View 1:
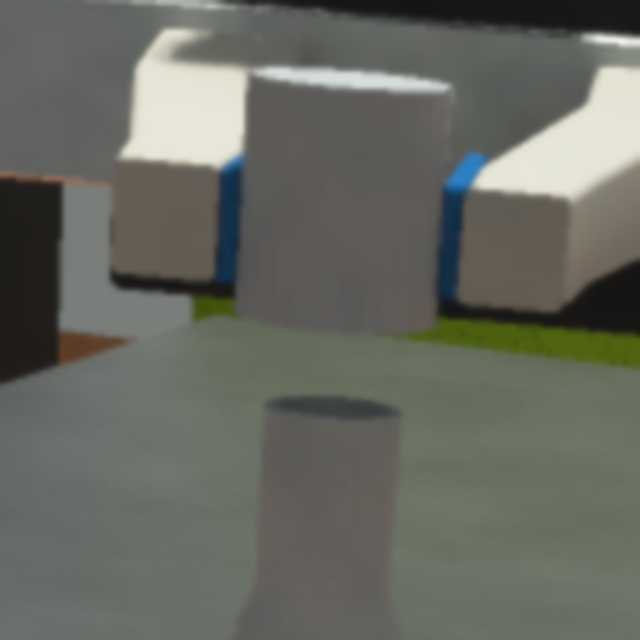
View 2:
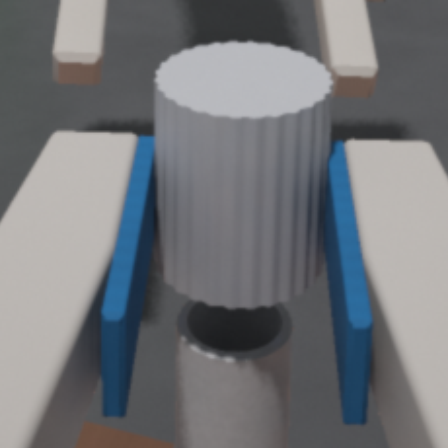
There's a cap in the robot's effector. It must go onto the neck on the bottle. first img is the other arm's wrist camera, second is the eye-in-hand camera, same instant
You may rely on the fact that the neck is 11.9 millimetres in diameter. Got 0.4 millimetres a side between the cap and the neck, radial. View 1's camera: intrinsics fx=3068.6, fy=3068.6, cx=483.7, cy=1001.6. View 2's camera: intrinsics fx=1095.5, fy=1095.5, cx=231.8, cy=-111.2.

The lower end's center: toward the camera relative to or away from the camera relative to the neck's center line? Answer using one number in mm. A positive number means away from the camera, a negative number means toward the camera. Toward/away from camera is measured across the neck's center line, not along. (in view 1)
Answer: 0.0
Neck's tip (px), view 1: (333, 407)
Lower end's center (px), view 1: (335, 318)
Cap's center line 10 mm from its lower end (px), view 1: (342, 197)
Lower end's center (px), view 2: (239, 255)
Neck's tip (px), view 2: (234, 320)
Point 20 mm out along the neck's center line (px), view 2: (238, 143)
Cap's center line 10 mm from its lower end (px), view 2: (241, 166)
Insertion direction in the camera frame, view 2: [-0.02, 0.97, 0.26]
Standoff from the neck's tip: 7.5 mm
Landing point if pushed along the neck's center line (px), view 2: (237, 320)
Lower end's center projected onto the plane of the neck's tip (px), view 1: (329, 407)
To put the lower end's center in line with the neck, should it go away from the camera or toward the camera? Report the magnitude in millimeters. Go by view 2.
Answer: 0.0 mm
